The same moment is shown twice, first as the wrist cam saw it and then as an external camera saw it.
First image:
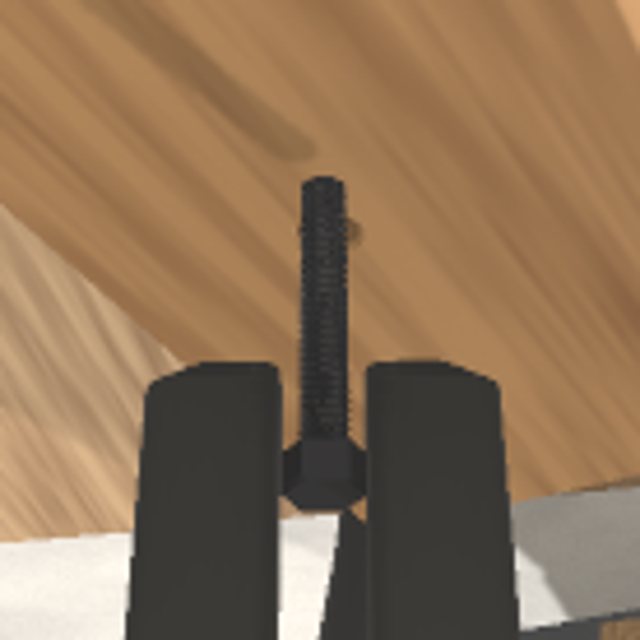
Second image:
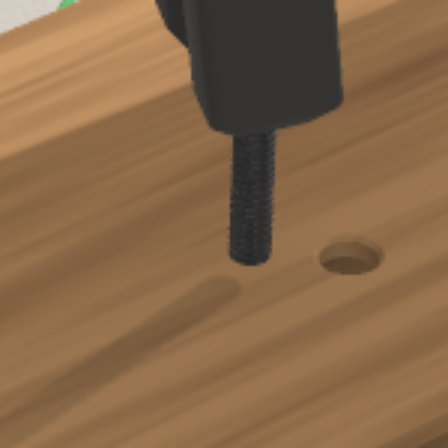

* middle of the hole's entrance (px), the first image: (328, 235)
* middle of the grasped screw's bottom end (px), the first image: (323, 187)
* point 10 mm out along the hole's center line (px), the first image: (329, 364)
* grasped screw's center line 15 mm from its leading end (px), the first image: (323, 396)
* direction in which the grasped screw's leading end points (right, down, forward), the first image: [-0.02, -0.80, 0.60]
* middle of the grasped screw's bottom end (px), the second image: (249, 254)
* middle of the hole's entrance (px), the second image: (349, 254)
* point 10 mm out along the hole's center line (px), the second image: (356, 133)
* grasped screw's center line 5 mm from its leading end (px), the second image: (252, 194)
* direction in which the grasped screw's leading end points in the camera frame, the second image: [0.08, 0.79, 0.61]
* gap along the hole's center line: 1 mm
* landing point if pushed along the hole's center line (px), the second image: (249, 269)
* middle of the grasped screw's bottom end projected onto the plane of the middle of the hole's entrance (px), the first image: (323, 172)

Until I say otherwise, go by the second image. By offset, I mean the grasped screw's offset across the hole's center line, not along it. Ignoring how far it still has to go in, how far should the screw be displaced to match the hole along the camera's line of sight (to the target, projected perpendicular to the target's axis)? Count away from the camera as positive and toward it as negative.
+2 mm

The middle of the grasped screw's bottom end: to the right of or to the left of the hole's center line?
left

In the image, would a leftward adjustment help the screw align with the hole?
No
